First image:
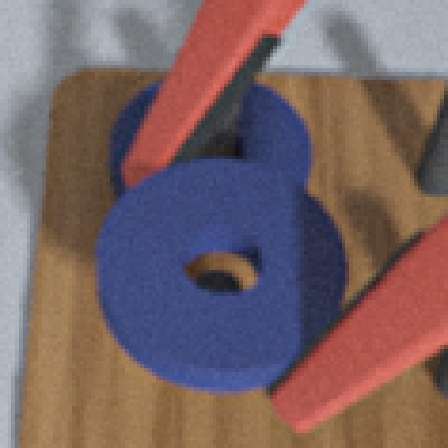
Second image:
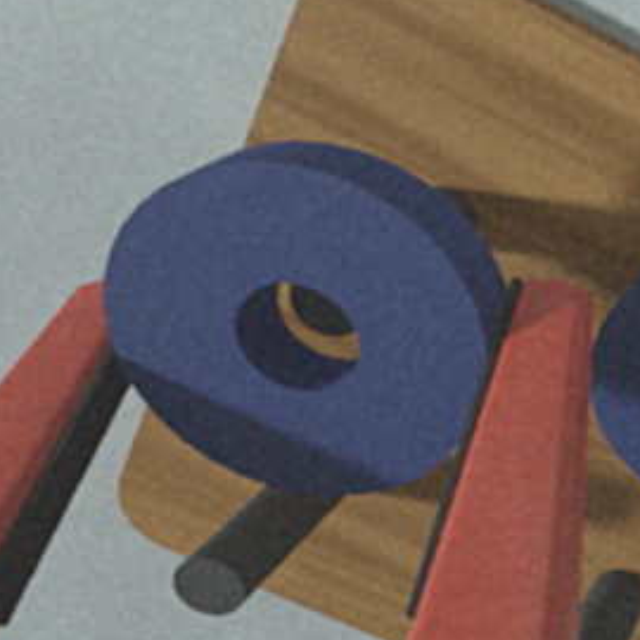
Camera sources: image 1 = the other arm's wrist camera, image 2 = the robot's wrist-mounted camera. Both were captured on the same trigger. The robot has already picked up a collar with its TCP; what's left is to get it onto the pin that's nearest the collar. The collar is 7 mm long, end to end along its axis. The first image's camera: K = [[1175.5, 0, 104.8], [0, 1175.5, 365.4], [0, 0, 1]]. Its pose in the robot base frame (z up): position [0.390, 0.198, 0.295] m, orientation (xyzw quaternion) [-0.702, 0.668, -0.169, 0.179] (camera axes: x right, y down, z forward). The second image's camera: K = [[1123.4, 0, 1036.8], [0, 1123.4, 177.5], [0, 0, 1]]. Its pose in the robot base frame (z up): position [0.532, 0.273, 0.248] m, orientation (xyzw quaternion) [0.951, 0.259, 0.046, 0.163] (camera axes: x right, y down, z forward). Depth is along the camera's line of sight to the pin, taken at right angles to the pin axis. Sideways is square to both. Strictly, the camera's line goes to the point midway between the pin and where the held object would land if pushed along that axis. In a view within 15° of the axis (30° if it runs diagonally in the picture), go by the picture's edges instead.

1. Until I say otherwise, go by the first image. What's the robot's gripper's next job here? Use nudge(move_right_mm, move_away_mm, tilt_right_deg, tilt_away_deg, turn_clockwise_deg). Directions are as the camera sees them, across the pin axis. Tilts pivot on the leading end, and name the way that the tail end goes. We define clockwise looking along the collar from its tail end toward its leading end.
nudge(0.2, -1.1, 0, 0, 0)
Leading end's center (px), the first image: [218, 285]
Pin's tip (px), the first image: [218, 291]
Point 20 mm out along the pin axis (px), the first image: [229, 218]
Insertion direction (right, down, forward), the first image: [0.00, 0.48, 0.88]
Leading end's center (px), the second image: [337, 307]
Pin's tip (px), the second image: [328, 302]
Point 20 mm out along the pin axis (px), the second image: [203, 394]
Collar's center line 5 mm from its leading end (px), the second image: [310, 328]
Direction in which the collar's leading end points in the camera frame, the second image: [0.00, -0.33, 0.94]
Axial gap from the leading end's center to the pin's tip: 0 mm
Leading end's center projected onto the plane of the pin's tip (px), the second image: [338, 307]
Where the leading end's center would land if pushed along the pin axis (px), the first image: [218, 285]
